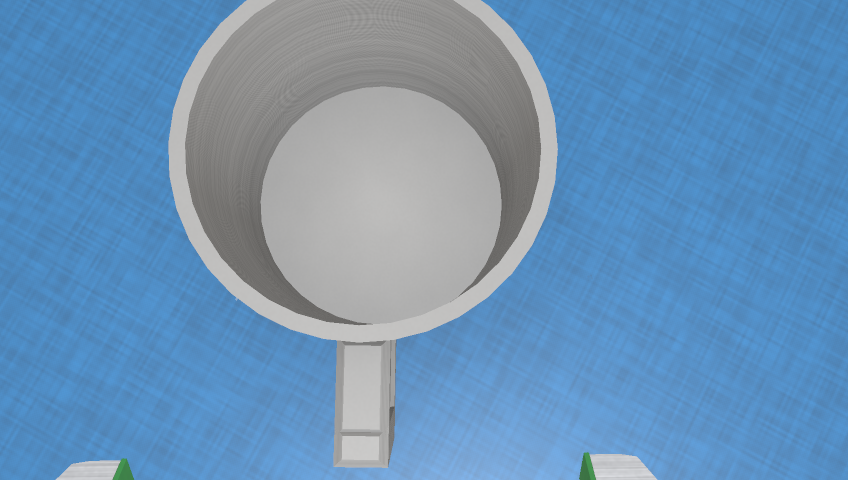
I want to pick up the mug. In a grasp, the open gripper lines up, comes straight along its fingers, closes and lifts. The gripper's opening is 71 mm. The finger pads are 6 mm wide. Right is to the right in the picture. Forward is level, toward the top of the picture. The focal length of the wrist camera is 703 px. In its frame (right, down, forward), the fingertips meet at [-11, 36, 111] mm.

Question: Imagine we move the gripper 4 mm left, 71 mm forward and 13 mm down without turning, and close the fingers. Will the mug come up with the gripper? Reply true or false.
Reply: false
